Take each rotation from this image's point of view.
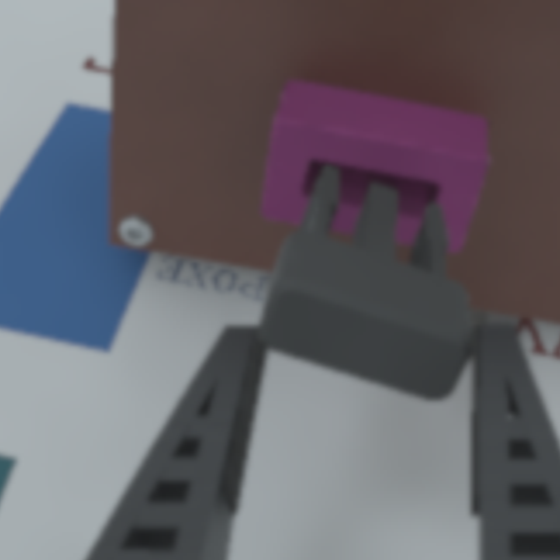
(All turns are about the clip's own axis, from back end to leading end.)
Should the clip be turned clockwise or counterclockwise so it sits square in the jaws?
Counterclockwise
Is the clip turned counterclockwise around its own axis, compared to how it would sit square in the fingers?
No
